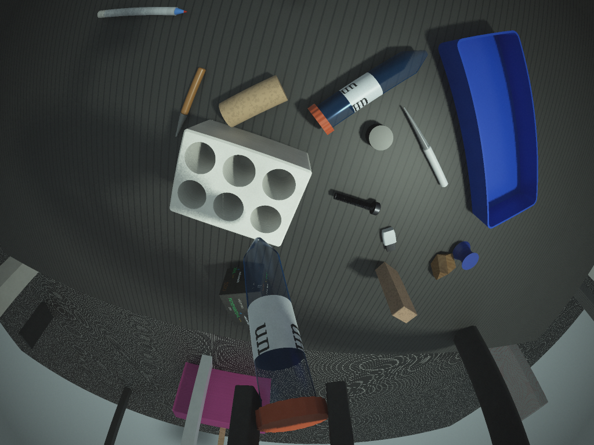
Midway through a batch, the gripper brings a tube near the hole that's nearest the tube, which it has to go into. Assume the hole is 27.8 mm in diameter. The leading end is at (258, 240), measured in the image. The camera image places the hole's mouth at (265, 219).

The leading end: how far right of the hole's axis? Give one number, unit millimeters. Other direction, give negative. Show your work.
Leading end at (258, 240), hole at (265, 219)
Gap along the axis ≈ 34.9 mm
Pushed straight in, it lands at (263, 218)
Its miss has a component of 2.6 px left
Scale that way ≈ 1.14 px/mm
Offset = 2.6 / 1.14 = 2.3 mm
Answer: -2.3
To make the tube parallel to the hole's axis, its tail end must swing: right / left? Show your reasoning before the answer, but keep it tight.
Leading end at (258, 240)
50 mm back along its center line: (266, 289)
If it were straight, that would be at (249, 285)
The difference has a component of 17.8 px right
At about 1.65 px/mm, that's 17.8 / 1.65 = 10.8 mm
Its tail end leans asin(10.8 / 50) = 12° that way, so its leading end points left
Answer: left
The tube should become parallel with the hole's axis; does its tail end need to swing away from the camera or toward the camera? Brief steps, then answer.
Leading end at (258, 240)
50 mm back along its center line: (266, 289)
If it were straight, that would be at (249, 285)
The difference has a component of 1.5 px away from the camera
At about 1.17 px/mm, that's 1.5 / 1.17 = 1.3 mm
Its tail end leans asin(1.3 / 50) = 1° that way, so its leading end points toward the camera
Answer: toward
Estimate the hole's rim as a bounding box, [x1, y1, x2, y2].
[250, 205, 281, 233]
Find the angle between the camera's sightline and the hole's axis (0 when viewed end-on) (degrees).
29
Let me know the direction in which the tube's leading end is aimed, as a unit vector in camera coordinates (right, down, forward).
[-0.21, -0.54, 0.81]
